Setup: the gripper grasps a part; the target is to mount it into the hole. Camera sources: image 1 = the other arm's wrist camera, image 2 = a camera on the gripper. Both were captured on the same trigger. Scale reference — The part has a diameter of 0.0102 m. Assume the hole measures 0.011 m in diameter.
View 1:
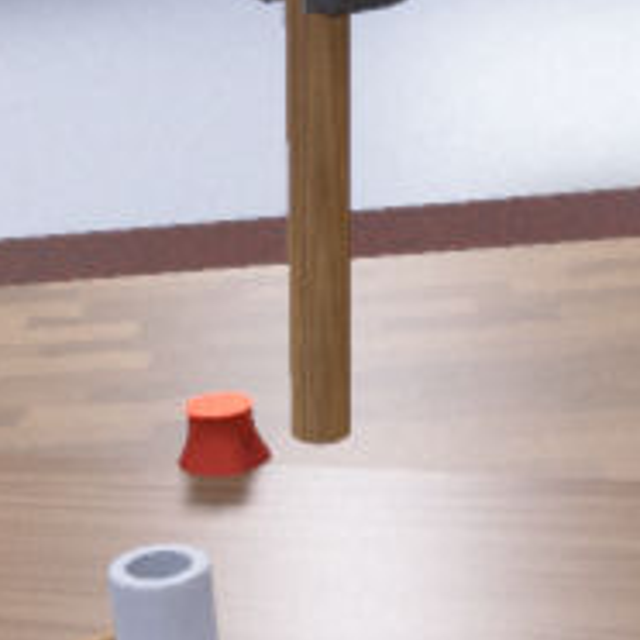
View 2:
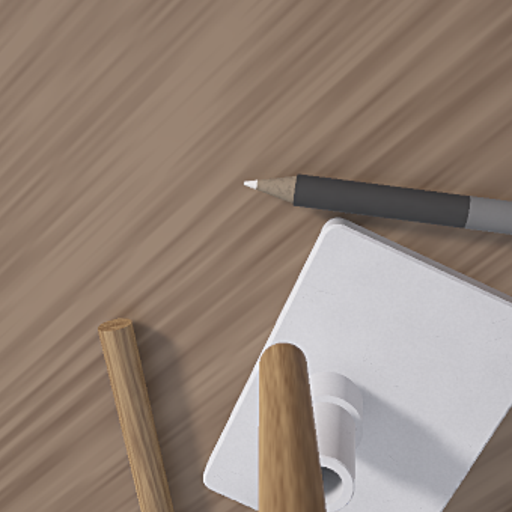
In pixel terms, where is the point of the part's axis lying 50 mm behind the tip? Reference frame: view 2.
(291, 493)

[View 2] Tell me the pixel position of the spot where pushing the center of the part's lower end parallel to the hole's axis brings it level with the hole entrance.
(287, 344)

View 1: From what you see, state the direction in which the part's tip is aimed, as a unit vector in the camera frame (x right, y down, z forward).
[0.04, 0.91, 0.42]

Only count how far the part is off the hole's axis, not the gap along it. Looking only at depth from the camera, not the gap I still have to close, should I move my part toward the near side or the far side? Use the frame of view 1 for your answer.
Toward the near side.

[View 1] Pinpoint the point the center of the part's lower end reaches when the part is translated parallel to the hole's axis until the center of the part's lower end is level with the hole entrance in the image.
(325, 491)

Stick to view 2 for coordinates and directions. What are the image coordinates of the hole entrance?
(320, 486)

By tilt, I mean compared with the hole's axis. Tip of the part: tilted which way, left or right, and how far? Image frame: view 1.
4° to the left

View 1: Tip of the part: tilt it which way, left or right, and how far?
4° to the right

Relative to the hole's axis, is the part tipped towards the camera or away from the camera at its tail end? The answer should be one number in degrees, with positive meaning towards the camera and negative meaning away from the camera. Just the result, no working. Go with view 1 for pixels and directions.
6

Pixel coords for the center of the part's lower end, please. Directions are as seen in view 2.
(283, 364)

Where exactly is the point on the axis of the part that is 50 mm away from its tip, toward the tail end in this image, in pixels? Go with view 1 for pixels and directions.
(318, 145)

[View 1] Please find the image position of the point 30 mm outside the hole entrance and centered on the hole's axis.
(137, 387)

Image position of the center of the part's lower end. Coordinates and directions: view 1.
(320, 431)

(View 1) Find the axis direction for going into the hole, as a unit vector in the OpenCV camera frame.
[0.10, 0.94, 0.33]

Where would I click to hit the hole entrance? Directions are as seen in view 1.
(158, 565)

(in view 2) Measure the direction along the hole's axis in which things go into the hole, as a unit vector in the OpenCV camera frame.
[0.13, -0.37, 0.92]
